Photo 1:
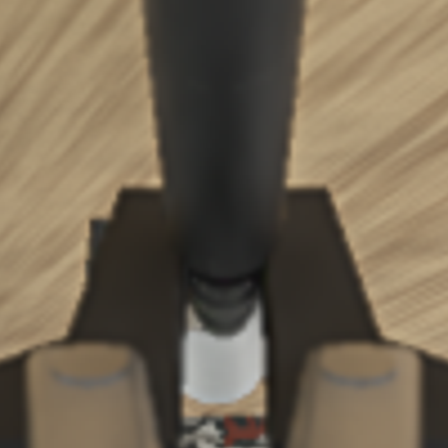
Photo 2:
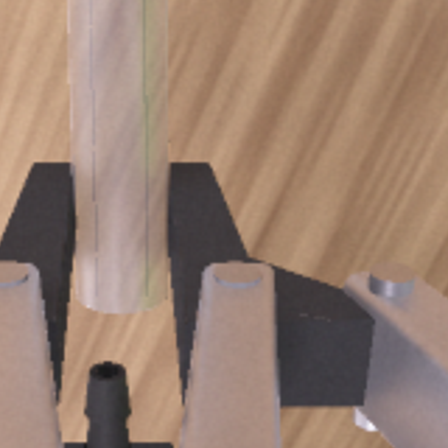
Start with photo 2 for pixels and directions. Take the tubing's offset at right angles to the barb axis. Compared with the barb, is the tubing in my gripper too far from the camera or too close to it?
It's too far from the camera.

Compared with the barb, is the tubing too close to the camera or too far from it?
Too far

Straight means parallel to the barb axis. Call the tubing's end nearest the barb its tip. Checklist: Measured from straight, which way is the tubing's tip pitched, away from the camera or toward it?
The tip is pitched 3.5° toward the camera.

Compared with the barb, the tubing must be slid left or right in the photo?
Left

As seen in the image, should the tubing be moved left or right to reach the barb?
Left
